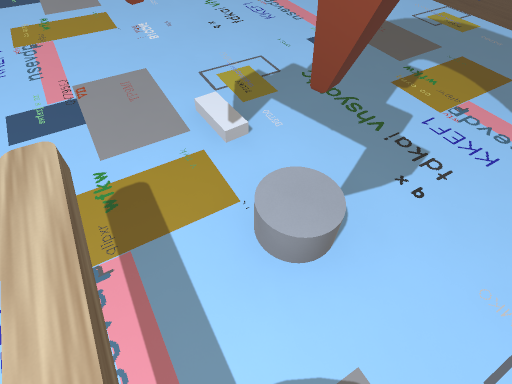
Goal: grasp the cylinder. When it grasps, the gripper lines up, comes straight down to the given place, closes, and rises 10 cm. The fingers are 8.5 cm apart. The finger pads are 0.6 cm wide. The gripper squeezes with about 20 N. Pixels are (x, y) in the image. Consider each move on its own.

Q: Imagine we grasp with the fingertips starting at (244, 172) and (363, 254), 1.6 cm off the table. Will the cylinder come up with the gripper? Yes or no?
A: Yes

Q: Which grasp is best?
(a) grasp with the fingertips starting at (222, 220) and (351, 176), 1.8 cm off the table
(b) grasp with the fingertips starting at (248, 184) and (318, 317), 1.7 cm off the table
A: (a)

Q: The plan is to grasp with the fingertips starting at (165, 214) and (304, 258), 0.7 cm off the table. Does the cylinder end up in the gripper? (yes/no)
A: no

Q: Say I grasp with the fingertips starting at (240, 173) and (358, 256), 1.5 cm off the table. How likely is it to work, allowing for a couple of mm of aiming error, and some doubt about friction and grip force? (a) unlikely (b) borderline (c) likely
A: c

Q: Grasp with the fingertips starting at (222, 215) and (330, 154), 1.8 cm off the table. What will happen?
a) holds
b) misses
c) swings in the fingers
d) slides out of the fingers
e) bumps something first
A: d

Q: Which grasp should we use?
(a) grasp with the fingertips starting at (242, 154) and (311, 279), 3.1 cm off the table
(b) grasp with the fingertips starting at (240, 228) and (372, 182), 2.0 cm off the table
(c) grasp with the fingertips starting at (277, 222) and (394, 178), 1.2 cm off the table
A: (b)

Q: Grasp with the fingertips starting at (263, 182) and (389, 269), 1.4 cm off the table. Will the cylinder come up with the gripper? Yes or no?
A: Yes

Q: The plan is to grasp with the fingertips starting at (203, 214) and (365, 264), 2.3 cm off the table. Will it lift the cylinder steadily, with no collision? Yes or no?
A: No

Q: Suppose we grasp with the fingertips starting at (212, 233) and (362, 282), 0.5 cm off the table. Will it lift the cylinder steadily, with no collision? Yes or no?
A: No

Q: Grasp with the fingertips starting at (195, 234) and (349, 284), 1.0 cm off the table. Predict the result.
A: The fingers miss it, and close on air.
